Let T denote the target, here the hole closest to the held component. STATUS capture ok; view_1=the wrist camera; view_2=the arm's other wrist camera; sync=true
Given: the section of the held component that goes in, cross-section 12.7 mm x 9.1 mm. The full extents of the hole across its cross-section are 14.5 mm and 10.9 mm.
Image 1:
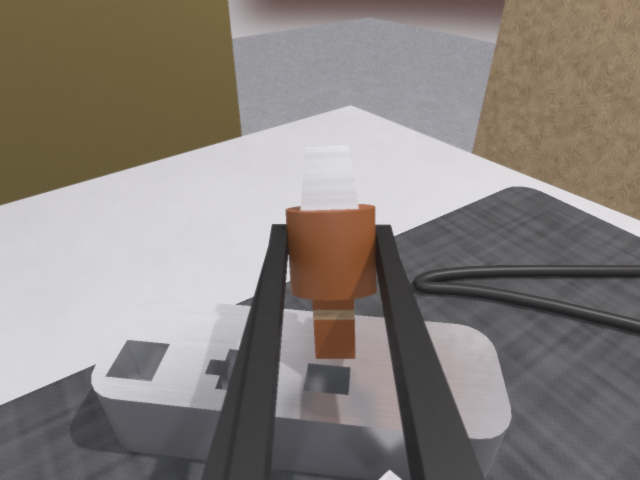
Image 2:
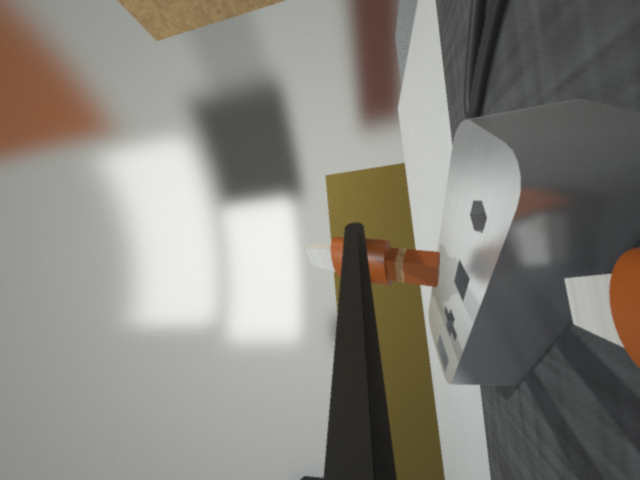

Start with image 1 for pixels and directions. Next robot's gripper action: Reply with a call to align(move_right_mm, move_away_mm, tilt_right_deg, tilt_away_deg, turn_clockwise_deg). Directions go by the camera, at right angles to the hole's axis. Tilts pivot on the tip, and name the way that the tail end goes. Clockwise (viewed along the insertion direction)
align(-2.5, -4.6, 4, -22, 3)
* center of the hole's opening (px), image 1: [327, 378]
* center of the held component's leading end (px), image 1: [336, 352]
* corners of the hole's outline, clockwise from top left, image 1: [307, 363], [350, 367], [348, 395], [303, 390]
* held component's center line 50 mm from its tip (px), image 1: [329, 200]
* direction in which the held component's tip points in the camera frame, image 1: [0.05, 0.97, 0.25]
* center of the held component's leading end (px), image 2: [438, 269]
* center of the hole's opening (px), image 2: [461, 280]
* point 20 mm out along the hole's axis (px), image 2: [410, 283]
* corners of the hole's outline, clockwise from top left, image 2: [459, 258], [469, 279], [463, 302], [454, 281]
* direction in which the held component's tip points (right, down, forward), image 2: [0.86, 0.07, -0.51]
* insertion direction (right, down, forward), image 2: [0.98, -0.10, -0.19]
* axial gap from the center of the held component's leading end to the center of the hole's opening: 7.6 mm
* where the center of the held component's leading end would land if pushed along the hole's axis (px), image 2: [457, 268]
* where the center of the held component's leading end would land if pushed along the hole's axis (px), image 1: [335, 367]

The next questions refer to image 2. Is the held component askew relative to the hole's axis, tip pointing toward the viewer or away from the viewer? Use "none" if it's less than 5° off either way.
toward

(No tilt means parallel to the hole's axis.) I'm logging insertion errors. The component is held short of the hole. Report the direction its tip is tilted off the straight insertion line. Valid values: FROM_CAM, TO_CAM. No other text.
TO_CAM
